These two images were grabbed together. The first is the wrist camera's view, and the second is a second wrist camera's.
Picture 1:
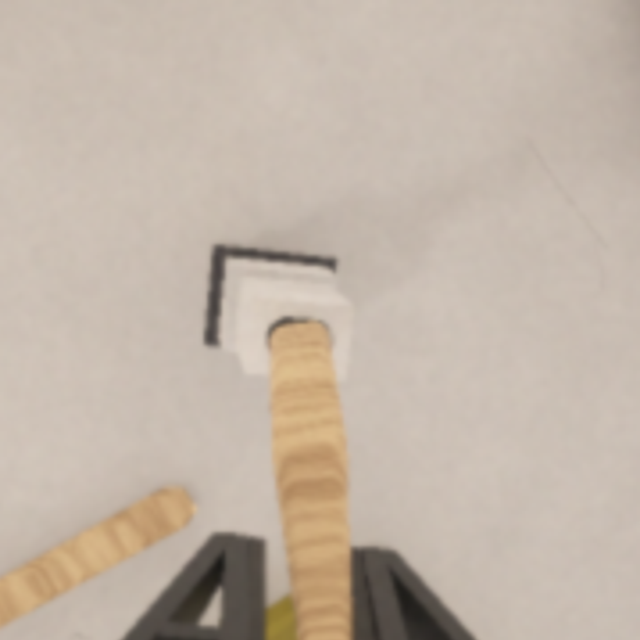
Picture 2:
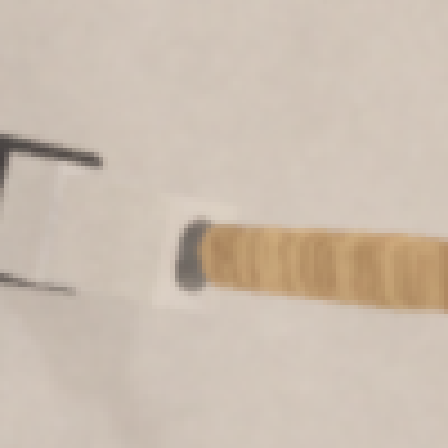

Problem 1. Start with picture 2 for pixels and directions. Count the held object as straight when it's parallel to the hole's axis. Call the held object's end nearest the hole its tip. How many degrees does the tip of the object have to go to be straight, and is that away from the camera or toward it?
8°, toward the camera
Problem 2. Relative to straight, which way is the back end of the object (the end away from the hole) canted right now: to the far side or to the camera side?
Camera side
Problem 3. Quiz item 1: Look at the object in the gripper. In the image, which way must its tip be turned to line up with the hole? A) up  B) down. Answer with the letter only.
A
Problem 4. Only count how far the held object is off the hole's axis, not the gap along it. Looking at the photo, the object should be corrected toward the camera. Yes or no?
Yes
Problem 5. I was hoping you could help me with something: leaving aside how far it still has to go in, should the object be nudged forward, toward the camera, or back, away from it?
forward
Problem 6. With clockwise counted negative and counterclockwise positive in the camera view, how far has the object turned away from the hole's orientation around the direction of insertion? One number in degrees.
+15°
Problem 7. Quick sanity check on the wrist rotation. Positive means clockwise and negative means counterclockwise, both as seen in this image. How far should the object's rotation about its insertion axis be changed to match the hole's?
15°
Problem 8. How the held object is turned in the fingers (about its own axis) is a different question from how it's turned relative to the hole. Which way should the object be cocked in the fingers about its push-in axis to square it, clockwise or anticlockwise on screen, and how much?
clockwise, 15°
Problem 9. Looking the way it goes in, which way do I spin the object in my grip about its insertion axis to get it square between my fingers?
Clockwise
